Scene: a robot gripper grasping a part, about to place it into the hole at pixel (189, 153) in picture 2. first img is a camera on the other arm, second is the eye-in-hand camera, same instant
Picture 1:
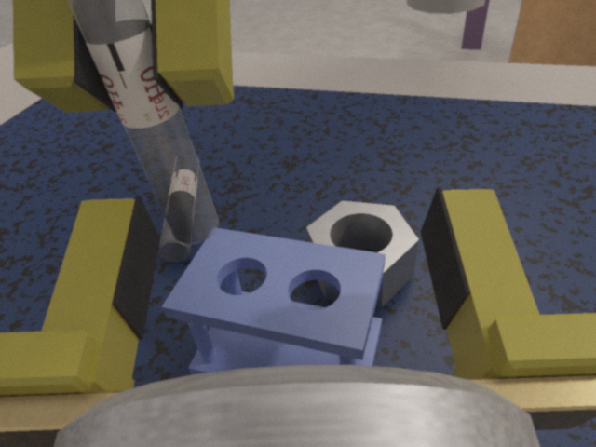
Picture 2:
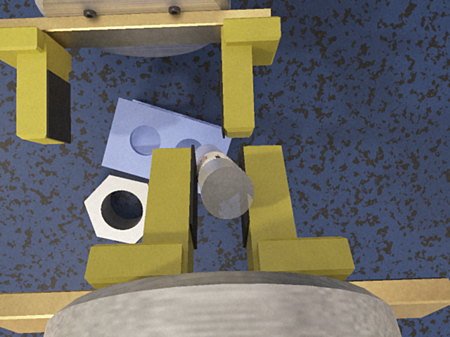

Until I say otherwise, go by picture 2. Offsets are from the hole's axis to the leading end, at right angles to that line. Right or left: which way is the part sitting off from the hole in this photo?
right
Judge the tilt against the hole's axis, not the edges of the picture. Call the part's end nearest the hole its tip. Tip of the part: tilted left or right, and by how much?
Left by 3°
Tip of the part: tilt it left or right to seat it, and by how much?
Right by 3°
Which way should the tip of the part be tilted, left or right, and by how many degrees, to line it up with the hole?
Right, 3 degrees
